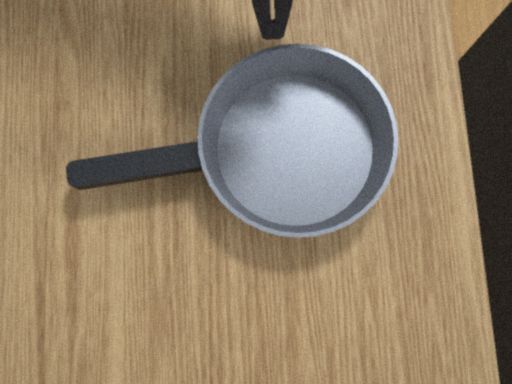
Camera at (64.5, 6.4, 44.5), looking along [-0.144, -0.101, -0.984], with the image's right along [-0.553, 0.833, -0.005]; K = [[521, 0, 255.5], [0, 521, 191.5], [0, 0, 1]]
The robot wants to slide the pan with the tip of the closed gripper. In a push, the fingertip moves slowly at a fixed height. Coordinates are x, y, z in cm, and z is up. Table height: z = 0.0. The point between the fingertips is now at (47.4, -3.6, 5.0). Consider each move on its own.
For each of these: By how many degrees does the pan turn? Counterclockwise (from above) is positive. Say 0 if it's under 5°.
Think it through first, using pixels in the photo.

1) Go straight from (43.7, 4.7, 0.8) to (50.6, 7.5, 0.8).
Center of mass: (286, 147)
Path: (372, 75) to (359, 155)
Looking along the push, its line passes 6.2 cm left of the center of mass.
Pushing on the left turns it clockwise.
Answer: -22

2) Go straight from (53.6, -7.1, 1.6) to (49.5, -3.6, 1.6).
Center of mass: (286, 147)
Path: (198, 91) to (258, 75)
Looking along the push, its line passes 6.8 cm left of the center of mass.
Pushing on the left turns it clockwise.
Answer: -13
